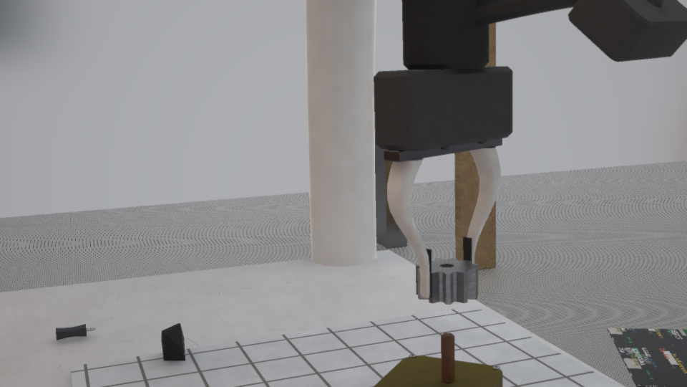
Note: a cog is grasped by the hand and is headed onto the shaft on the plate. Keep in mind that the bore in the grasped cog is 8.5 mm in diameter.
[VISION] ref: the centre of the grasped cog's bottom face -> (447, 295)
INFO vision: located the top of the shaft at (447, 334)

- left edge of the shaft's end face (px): (442, 334)
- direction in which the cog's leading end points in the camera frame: [0.03, 0.99, 0.16]

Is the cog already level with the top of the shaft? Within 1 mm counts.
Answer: no
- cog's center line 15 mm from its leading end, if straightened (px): (447, 270)
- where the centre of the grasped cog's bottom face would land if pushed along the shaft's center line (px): (447, 334)
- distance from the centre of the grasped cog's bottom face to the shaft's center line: 0 mm
